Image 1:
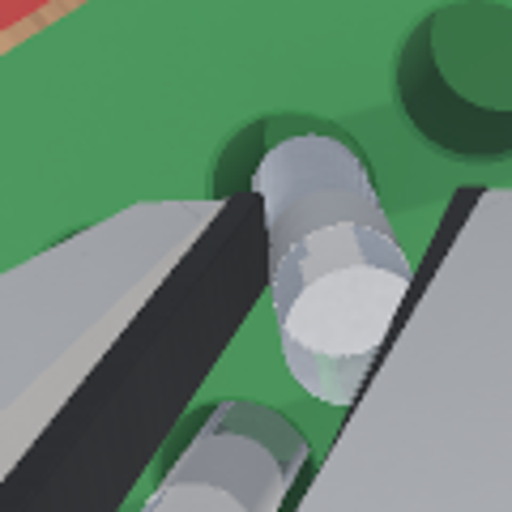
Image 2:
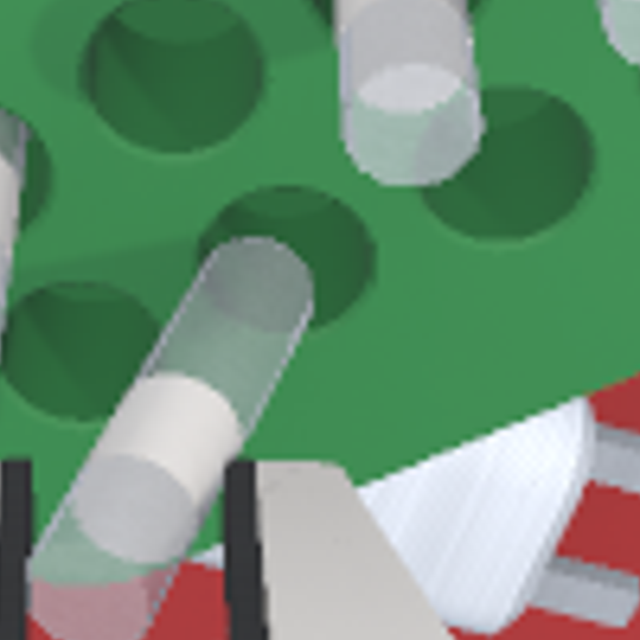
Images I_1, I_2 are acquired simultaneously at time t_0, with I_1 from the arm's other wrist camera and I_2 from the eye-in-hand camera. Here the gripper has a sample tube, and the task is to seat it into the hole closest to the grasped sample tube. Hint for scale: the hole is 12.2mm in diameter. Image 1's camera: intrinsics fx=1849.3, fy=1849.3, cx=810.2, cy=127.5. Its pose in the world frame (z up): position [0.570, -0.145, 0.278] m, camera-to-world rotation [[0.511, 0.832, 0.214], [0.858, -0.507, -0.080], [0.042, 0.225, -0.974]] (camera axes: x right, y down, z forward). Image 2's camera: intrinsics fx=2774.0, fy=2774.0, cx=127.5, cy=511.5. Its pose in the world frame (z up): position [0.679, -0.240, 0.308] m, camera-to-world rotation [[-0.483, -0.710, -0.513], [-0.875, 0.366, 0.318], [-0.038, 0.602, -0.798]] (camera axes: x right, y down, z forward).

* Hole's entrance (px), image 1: [291, 192]
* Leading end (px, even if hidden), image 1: [309, 186]
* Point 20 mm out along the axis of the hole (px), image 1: [221, 269]
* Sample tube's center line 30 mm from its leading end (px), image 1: [346, 299]
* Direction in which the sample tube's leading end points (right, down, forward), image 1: [-0.33, -0.20, 0.92]
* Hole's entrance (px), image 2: [286, 266]
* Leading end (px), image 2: [261, 283]
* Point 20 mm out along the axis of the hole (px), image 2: [288, 428]
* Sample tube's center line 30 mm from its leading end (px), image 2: [125, 526]
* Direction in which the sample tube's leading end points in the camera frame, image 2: [0.32, -0.57, 0.75]
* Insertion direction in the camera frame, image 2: [0.04, -0.60, 0.80]
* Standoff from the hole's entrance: 0.0012 m
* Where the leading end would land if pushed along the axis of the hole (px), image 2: [261, 274]
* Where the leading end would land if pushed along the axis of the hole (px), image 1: [313, 182]
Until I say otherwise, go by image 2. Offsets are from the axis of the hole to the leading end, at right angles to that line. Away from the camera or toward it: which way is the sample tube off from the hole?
away
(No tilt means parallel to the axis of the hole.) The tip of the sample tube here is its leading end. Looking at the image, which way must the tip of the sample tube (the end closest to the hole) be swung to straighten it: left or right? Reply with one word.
left
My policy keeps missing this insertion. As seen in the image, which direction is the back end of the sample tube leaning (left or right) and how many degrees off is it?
Left, 16.6 degrees
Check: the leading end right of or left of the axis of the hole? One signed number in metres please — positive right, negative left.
-0.0018
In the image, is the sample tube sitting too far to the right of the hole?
No
